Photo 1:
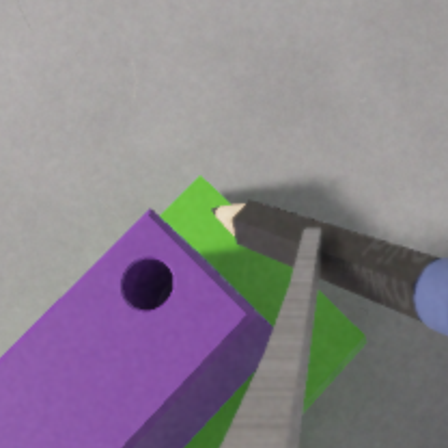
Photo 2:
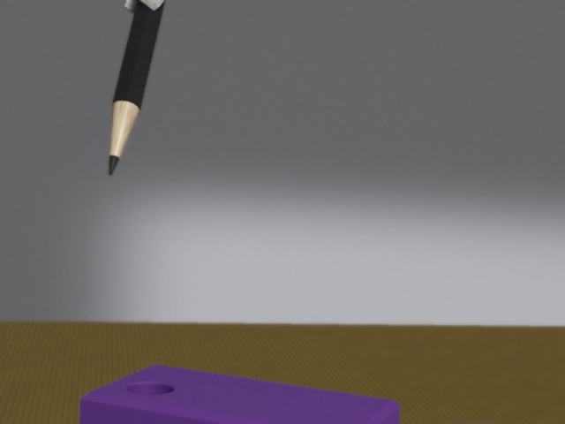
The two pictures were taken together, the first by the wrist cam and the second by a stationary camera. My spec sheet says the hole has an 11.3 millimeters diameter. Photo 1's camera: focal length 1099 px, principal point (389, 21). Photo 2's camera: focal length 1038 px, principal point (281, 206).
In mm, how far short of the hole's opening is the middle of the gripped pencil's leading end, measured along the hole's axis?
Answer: 50 mm
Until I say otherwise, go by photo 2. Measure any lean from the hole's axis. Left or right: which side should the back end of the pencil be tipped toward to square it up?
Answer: Left
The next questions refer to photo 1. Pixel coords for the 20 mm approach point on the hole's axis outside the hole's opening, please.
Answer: (127, 271)
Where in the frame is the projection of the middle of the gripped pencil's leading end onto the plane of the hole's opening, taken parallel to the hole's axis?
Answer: (247, 252)
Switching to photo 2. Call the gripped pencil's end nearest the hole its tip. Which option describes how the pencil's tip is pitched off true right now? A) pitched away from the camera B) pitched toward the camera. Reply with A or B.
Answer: B
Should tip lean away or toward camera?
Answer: away
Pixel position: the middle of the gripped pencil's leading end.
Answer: (110, 174)
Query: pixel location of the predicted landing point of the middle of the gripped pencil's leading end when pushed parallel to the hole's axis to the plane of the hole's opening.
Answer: (104, 367)
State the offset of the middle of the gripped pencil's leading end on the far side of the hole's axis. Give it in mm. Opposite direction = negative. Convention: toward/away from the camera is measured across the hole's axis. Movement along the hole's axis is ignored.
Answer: 20
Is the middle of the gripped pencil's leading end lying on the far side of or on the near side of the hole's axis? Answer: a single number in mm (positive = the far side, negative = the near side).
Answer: 20
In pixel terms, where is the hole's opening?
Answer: (150, 387)
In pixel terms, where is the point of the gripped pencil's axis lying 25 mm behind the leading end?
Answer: (129, 93)
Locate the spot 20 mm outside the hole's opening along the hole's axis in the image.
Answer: (153, 306)
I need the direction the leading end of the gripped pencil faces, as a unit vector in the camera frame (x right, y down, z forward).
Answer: [-0.13, 0.88, -0.46]
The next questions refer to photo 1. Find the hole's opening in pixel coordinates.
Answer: (147, 283)
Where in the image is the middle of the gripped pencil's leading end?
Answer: (213, 209)
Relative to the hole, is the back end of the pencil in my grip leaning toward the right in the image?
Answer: Yes
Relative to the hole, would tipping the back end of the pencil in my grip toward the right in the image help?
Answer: No
